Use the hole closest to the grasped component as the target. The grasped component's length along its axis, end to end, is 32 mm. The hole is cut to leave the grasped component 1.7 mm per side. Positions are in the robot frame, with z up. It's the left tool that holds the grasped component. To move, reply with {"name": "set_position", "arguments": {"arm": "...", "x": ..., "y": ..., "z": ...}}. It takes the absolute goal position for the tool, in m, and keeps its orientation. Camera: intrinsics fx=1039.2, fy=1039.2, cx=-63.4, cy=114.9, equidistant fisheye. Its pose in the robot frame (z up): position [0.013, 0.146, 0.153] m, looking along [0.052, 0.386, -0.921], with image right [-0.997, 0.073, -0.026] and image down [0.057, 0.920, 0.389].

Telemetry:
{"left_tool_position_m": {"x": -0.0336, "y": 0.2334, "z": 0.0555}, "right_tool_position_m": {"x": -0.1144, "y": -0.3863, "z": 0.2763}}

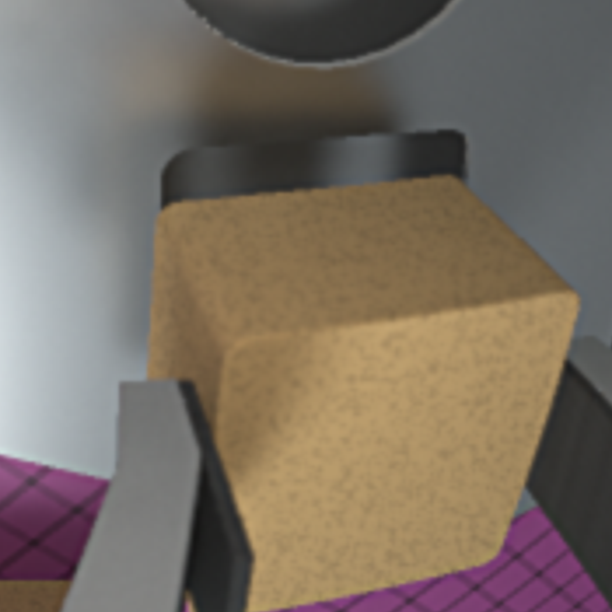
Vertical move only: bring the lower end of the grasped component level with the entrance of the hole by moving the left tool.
{"name": "set_position", "arguments": {"arm": "left", "x": -0.0336, "y": 0.2334, "z": 0.0422}}
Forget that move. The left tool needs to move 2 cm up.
{"name": "set_position", "arguments": {"arm": "left", "x": -0.0336, "y": 0.2334, "z": 0.0755}}
